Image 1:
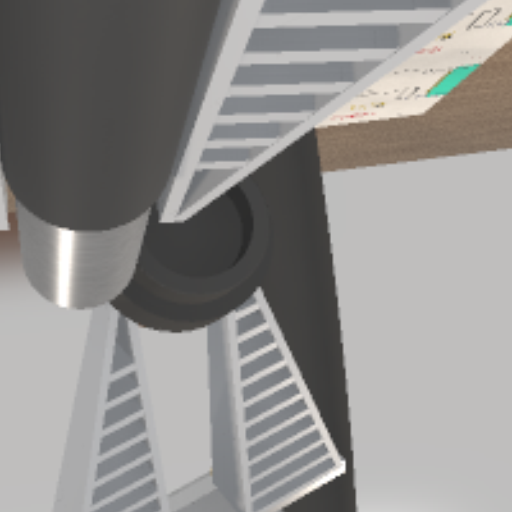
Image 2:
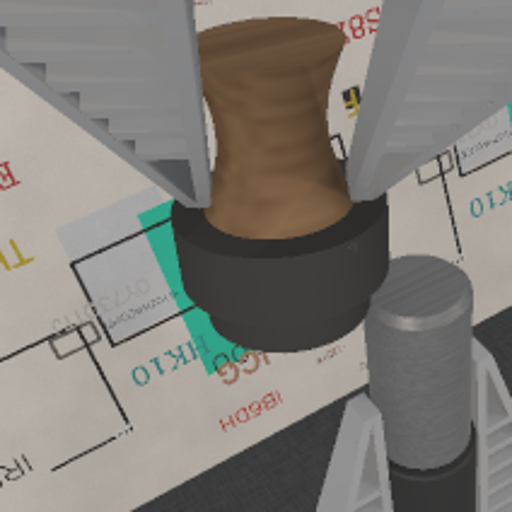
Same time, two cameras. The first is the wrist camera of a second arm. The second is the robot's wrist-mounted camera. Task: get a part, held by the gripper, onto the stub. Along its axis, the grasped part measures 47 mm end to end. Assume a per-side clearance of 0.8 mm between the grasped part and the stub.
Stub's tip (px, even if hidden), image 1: (79, 256)
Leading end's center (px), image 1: (196, 219)
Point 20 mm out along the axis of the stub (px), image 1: (76, 289)
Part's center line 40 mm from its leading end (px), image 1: (152, 269)
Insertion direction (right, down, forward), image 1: [0.06, -0.30, -0.95]
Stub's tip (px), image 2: (416, 284)
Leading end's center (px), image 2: (289, 303)
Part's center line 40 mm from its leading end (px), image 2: (267, 85)
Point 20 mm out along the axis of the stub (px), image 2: (412, 194)
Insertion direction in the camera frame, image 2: [0.09, 0.77, 0.63]
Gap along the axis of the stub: 0.24 cm
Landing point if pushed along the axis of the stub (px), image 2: (291, 313)
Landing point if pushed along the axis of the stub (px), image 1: (198, 215)

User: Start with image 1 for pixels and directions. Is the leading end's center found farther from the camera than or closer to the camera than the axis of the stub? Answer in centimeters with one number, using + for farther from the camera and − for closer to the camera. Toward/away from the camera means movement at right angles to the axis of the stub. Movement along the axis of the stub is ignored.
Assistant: 1.32

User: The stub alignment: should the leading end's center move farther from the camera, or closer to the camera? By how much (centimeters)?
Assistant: Closer, 1.32 cm

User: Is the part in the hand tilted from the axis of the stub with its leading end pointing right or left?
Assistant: Right

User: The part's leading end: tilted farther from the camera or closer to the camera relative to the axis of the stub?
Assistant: Closer

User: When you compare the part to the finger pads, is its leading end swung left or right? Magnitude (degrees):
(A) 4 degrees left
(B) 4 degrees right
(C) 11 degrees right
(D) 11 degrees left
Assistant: A

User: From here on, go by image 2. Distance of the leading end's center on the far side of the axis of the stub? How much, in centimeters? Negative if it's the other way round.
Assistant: -0.42

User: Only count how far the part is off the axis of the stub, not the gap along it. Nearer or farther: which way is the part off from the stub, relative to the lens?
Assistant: Nearer
